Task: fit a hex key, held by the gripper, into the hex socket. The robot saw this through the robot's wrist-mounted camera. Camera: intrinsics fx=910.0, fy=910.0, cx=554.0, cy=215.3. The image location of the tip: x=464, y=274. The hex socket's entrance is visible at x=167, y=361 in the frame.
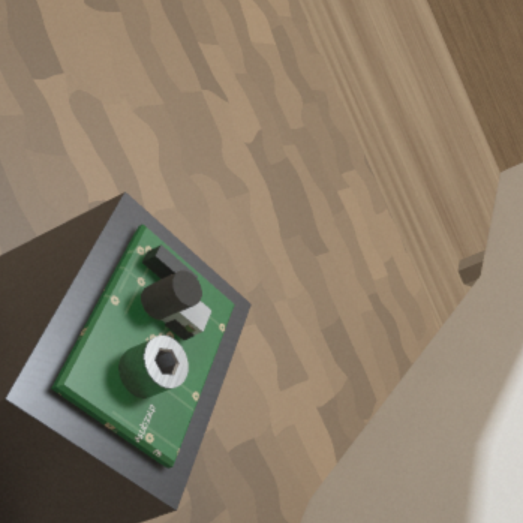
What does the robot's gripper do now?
Move the hex key 4.9 mm up in the image and 6.0 mm away from the camera. Then push it straight in.

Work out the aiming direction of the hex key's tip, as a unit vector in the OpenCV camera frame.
[-0.87, 0.36, 0.33]

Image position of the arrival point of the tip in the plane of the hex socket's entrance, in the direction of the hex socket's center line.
x=152, y=399

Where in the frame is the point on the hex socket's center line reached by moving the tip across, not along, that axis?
x=468, y=236
